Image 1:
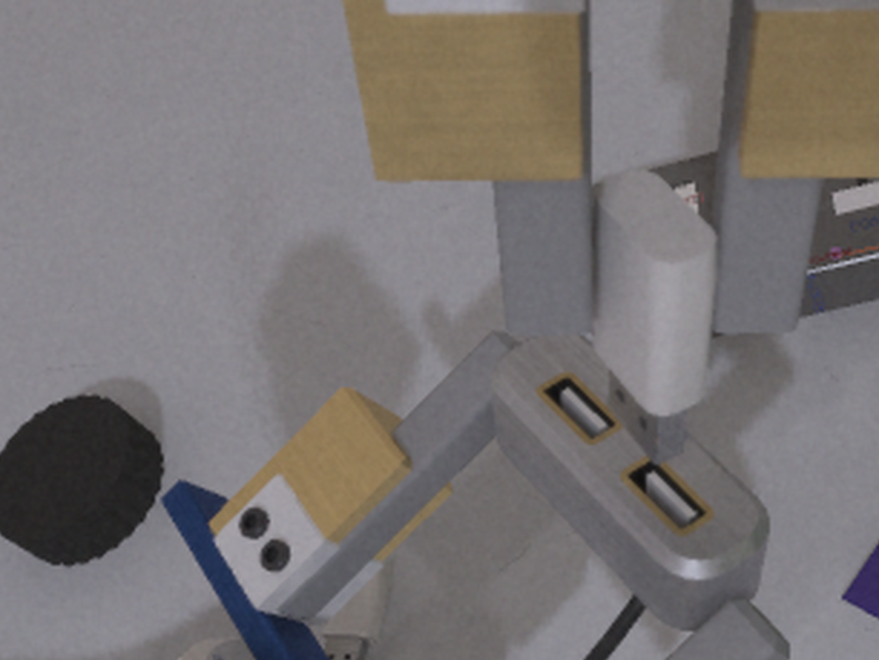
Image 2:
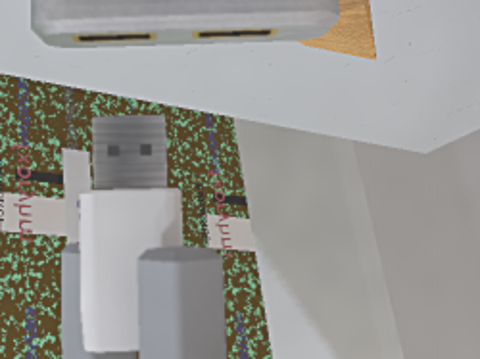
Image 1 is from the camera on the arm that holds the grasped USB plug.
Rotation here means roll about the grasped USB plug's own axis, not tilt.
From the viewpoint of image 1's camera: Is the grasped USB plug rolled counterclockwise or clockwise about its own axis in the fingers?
Counterclockwise

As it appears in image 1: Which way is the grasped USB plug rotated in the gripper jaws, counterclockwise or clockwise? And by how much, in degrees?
31° counterclockwise

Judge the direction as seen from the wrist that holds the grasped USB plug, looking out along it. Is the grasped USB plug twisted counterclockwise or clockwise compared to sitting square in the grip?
Counterclockwise

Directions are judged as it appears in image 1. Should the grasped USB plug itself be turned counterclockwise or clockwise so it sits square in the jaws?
Clockwise
